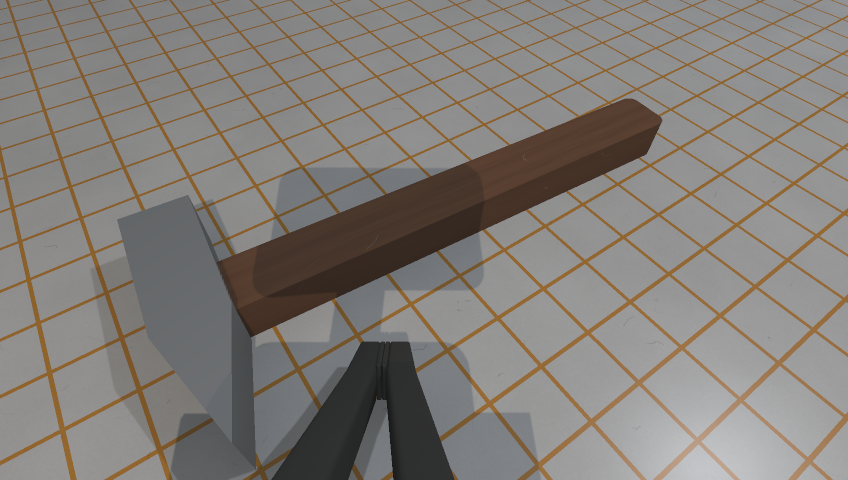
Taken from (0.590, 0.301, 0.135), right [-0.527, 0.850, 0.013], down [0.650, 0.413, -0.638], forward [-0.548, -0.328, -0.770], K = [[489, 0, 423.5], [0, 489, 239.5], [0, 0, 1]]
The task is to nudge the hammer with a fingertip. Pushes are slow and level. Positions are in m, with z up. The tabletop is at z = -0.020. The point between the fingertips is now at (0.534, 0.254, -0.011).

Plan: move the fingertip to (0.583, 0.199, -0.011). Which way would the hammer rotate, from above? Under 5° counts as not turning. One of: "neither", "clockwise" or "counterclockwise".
clockwise

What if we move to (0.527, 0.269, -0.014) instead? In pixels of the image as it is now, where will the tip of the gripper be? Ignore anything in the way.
(434, 365)
